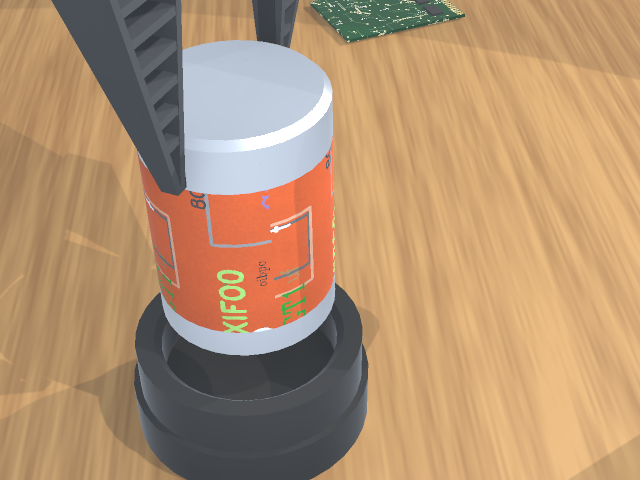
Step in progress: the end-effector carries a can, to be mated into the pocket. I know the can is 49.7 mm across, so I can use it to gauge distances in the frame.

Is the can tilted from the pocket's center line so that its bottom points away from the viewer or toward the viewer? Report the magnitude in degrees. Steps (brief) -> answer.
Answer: Bottom at (249, 297)
50 mm back along its center line: (237, 156)
If it were straight, that would be at (239, 152)
The difference has a component of 3.6 px toward the viewer
At about 2.14 px/mm, that's 3.6 / 2.14 = 1.7 mm
Its rear end leans asin(1.7 / 50) = 2° that way, so its bottom points away from the viewer
Answer: 2° away
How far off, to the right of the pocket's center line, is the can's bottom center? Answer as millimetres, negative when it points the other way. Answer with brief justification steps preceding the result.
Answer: Bottom at (249, 297), pocket at (249, 330)
Gap along the axis ≈ 7.2 mm
Pushed straight in, it lands at (250, 315)
Its miss has a component of 2.5 px to the right
Scale that way ≈ 3.44 px/mm
Offset = 2.5 / 3.44 = 0.7 mm
Answer: 0.7
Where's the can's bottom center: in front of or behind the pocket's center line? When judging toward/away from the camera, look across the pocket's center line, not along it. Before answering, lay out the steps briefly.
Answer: Bottom at (249, 297), pocket at (249, 330)
Gap along the axis ≈ 7.2 mm
Pushed straight in, it lands at (250, 315)
Its miss has a component of 14.7 px away from the viewer
Scale that way ≈ 2.34 px/mm
Offset = 14.7 / 2.34 = 6.3 mm
Answer: Behind
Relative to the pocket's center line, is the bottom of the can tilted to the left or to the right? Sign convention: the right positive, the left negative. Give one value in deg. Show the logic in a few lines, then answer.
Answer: Bottom at (249, 297)
50 mm back along its center line: (237, 156)
If it were straight, that would be at (239, 152)
The difference has a component of 3.1 px to the left
At about 3.88 px/mm, that's 3.1 / 3.88 = 0.8 mm
Its rear end leans asin(0.8 / 50) = 1° that way, so its bottom points to the right
Answer: 1
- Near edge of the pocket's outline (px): (253, 394)
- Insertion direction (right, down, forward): [0.01, 0.78, 0.62]
